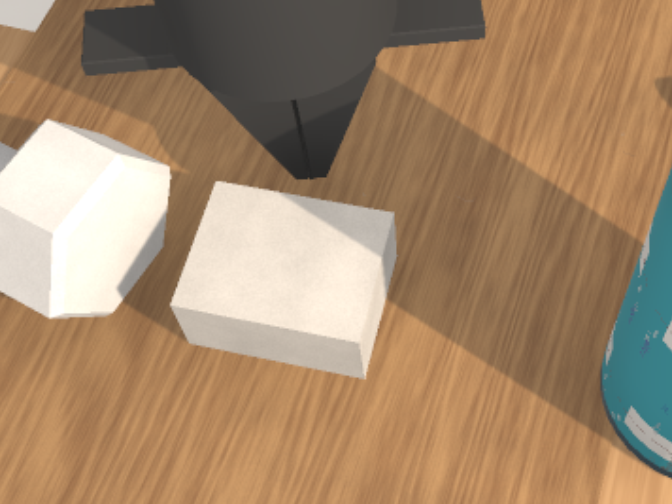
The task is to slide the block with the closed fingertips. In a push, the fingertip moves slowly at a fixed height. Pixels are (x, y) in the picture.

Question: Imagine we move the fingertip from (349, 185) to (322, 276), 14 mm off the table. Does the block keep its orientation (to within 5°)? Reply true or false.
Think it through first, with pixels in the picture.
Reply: In the picture, it goes mostly down.
The center of mass is at (289, 279).
The push's line passes right of the center of mass.
Pushing down, right of the center of mass, turns it clockwise.
Answer: false
